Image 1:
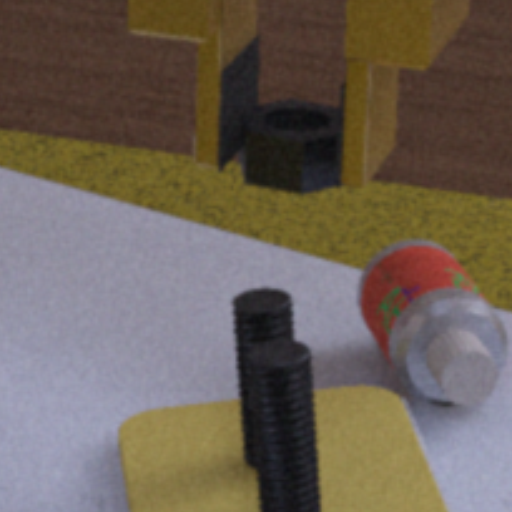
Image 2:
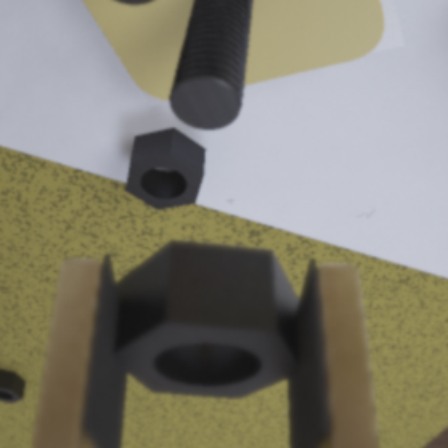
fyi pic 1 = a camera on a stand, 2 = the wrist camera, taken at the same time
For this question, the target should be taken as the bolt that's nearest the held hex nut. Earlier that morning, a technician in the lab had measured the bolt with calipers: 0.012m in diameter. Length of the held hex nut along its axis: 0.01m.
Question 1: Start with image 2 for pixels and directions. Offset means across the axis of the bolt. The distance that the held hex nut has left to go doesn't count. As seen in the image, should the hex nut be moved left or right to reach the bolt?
Left

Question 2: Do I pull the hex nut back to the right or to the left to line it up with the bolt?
left

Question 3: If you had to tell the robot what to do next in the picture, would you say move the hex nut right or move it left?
I'd say move it left.

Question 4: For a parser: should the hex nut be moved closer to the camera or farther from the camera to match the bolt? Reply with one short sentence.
It should be moved farther from the camera.

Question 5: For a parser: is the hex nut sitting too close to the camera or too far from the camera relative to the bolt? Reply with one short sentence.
It is too close to the camera.

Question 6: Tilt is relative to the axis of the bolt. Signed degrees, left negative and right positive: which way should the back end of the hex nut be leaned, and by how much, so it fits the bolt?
-6°

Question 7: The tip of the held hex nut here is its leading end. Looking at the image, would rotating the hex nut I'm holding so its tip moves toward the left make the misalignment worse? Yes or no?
Yes
